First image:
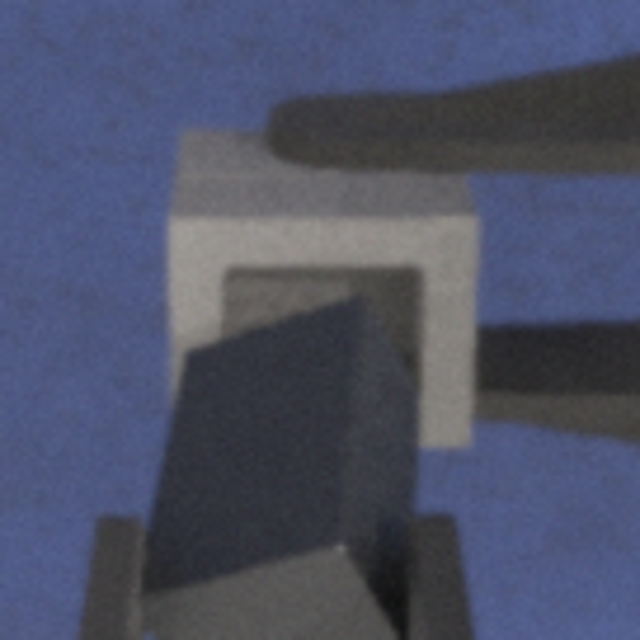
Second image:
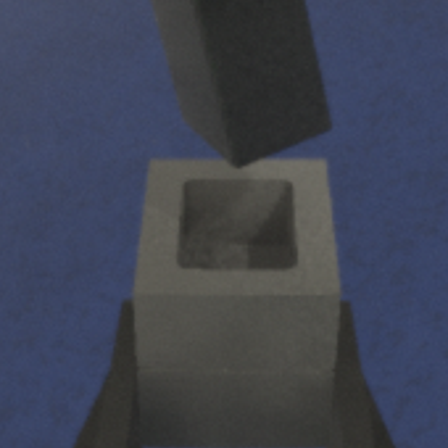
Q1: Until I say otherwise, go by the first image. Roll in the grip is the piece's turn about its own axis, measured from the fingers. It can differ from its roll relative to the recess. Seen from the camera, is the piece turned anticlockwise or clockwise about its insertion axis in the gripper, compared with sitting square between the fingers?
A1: Anticlockwise

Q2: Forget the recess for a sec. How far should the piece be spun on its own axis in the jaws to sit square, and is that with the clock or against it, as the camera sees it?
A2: 25.2 degrees with the clock

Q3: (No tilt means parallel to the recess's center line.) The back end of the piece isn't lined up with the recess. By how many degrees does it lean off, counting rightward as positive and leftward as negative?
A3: -5.7°

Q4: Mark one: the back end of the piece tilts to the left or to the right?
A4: left

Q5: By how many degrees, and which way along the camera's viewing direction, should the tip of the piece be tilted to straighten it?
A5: 12.6° away from the camera

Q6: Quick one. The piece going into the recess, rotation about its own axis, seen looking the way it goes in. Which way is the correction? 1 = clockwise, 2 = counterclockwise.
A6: 1

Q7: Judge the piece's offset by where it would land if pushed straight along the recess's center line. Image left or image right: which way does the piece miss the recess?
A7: Image left

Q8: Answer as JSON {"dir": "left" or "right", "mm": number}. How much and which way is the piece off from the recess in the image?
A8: {"dir": "left", "mm": 1.7}

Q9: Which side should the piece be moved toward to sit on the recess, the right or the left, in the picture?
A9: right

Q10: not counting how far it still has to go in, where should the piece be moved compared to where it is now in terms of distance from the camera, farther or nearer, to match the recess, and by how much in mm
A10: farther, 1.8 mm

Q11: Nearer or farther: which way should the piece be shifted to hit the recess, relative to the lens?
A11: Farther
